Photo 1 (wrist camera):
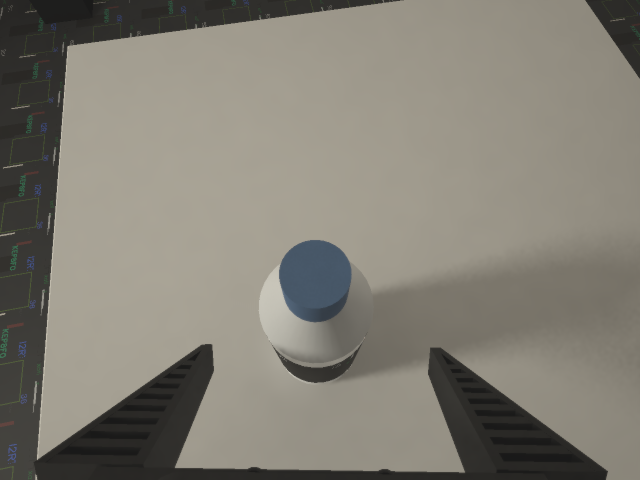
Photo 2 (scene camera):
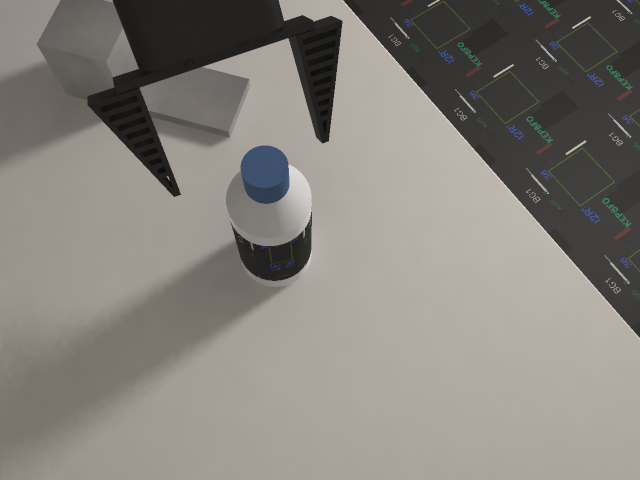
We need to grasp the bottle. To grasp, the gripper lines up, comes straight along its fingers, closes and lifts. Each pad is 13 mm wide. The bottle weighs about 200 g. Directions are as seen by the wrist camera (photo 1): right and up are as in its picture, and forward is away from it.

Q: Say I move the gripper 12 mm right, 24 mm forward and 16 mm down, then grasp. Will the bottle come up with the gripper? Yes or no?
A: No

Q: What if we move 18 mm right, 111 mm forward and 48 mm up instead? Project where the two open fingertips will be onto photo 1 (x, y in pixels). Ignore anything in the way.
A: (278, 246) and (413, 248)

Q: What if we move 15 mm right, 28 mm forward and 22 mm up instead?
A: (256, 299) and (443, 301)

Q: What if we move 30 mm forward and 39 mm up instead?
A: (227, 266) and (413, 269)
